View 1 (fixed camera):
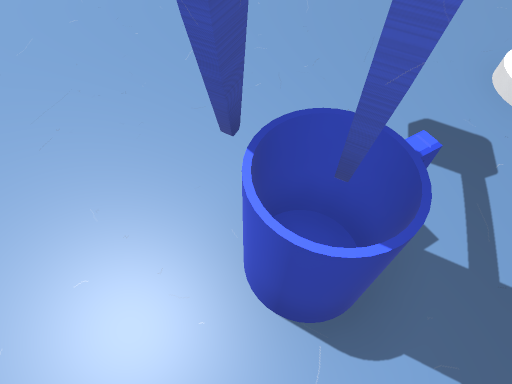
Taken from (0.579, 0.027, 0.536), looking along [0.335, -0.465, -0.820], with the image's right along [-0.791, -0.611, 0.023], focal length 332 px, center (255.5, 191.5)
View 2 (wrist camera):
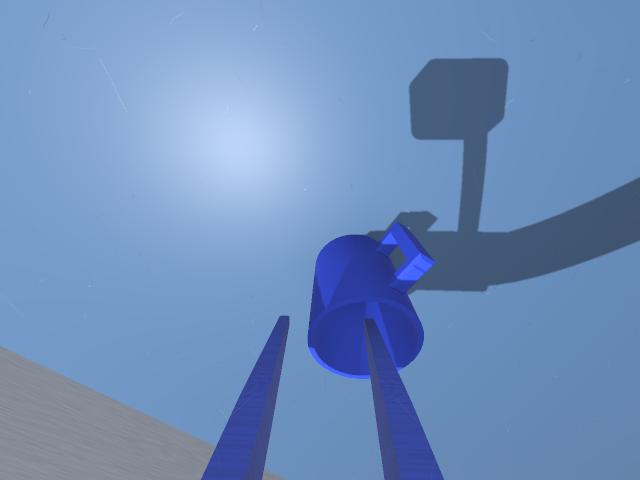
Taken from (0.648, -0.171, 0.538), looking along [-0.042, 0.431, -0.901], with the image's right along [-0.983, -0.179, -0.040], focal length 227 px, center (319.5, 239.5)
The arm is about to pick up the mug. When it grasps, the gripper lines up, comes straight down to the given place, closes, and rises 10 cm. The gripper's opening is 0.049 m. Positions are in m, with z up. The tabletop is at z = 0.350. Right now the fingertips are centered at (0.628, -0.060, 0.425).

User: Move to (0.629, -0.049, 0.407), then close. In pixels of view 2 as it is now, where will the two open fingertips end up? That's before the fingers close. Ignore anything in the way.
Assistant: (290, 310) and (355, 312)

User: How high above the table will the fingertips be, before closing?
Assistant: 0.057 m

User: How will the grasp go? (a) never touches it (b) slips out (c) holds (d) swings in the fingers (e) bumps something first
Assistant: c

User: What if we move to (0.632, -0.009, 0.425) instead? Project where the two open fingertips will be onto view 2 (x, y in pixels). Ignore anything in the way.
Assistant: (276, 367) and (340, 370)

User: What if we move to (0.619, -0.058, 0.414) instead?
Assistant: (304, 311) and (372, 313)
